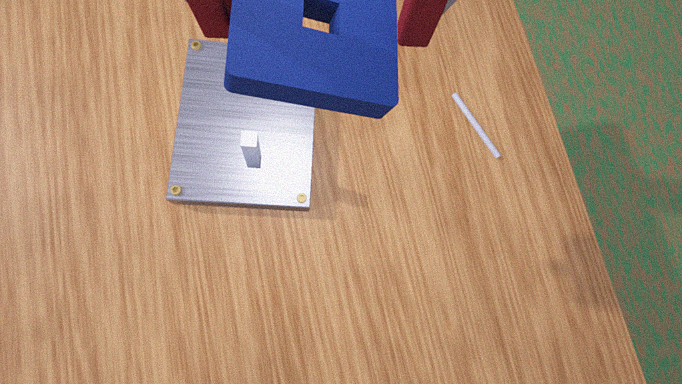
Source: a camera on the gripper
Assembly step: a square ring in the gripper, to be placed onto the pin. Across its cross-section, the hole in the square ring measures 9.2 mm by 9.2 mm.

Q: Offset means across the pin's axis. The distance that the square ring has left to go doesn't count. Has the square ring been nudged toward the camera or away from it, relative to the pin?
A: Toward it

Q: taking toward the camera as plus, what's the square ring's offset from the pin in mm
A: +8 mm

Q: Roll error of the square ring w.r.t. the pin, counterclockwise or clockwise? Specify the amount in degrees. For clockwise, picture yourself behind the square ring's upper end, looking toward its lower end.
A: counterclockwise, 1°

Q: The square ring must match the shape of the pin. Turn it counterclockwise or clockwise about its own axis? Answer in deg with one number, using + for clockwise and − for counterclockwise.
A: 1

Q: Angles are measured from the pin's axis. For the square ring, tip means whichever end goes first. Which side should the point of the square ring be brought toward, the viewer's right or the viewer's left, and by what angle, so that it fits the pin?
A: The viewer's right, 12°
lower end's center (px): x=312, y=34
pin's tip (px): x=248, y=138
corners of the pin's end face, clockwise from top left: x=241, y=130, x=257, y=132, x=256, y=146, x=240, y=145
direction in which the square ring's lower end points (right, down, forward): [-0.35, 0.21, 0.91]
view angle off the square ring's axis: 39°
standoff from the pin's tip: 94 mm
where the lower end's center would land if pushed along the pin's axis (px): x=298, y=151
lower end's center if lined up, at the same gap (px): x=215, y=6
